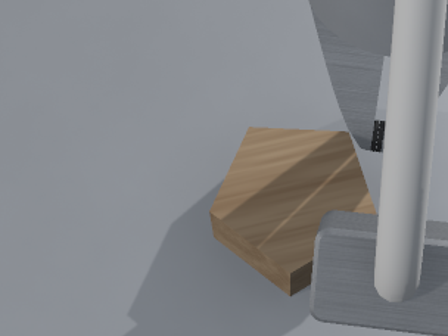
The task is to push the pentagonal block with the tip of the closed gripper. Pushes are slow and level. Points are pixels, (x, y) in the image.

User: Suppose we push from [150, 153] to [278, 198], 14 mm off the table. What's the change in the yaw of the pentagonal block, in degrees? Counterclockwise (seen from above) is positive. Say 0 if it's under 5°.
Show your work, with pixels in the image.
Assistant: In the image, it goes mostly right.
The center of mass is at [295, 204].
The push's line passes through the center of mass.
Pushing right, through the center of mass, slides it with almost no turn.
Answer: 0
